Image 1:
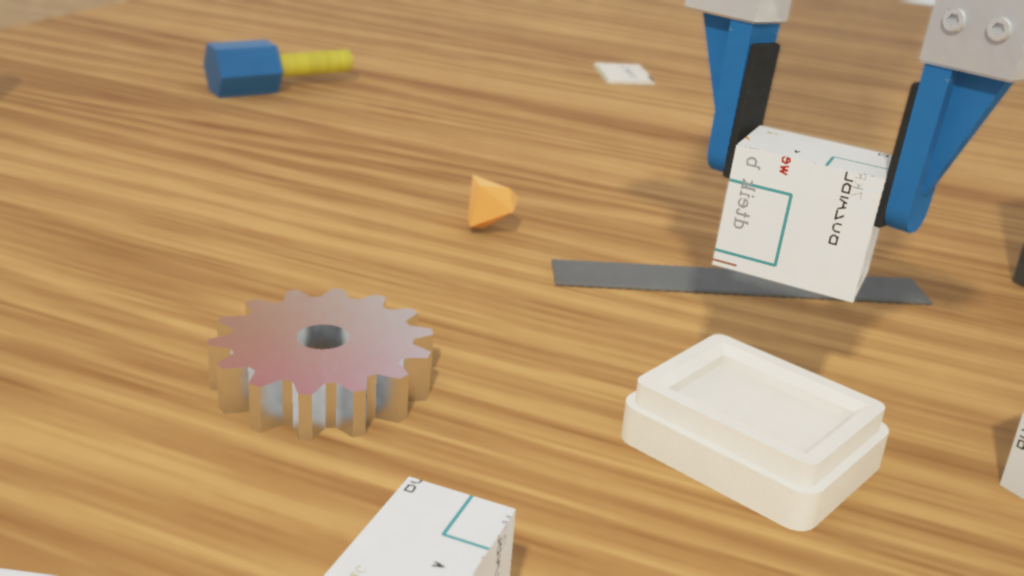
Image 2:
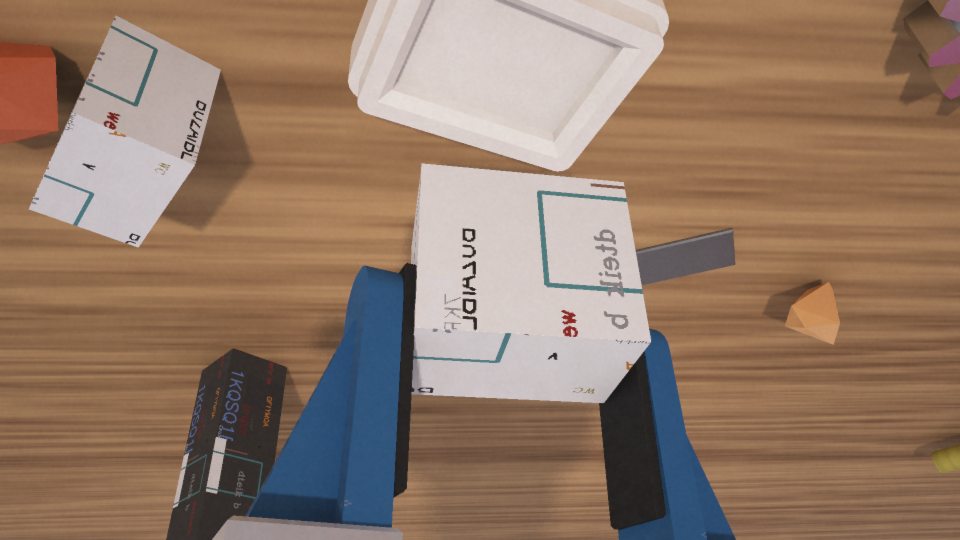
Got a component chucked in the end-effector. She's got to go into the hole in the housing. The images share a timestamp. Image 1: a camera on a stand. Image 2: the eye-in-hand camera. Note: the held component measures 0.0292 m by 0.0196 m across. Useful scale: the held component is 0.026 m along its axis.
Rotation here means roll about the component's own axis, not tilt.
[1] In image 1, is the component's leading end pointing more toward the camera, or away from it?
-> Away
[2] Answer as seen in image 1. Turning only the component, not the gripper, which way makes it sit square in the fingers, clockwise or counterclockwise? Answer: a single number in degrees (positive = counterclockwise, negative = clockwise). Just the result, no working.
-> -16
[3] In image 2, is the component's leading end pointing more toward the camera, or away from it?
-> Away
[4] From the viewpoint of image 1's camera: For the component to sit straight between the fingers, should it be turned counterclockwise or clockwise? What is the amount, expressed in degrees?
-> 16° clockwise
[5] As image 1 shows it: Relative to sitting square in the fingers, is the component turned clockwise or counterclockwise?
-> Counterclockwise
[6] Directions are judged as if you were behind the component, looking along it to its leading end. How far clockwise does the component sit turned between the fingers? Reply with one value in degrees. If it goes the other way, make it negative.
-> -16
